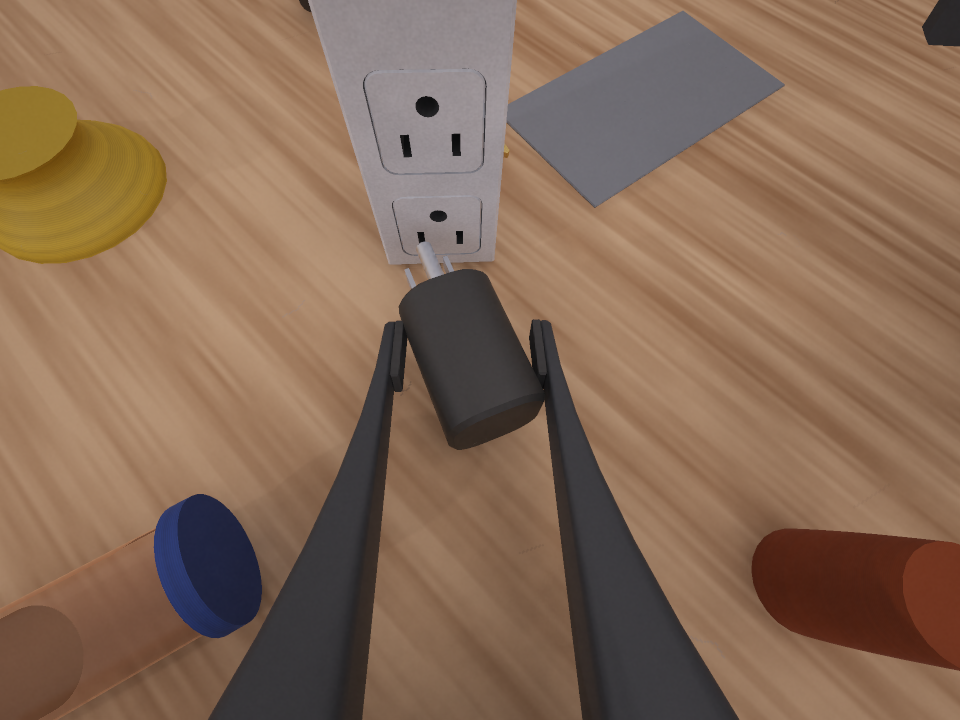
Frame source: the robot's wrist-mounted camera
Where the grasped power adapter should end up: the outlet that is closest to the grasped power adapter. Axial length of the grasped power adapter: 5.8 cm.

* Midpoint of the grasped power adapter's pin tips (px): (424, 257)
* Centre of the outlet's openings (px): (439, 228)
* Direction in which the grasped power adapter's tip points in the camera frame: [-0.38, -0.86, 0.35]
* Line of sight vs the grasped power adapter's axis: 55 degrees
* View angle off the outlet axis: 52 degrees
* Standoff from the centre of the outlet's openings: 12.3 mm
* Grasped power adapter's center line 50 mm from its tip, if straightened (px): (426, 415)
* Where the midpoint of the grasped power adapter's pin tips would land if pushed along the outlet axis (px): (424, 225)
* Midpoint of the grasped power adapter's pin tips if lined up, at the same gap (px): (440, 260)
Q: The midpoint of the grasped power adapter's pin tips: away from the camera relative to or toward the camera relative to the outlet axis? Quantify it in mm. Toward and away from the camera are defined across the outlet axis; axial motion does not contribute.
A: Toward, 1.4 mm
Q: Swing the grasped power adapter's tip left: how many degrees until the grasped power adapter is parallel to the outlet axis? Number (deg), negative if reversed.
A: -19
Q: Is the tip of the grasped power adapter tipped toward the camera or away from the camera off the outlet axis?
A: Away
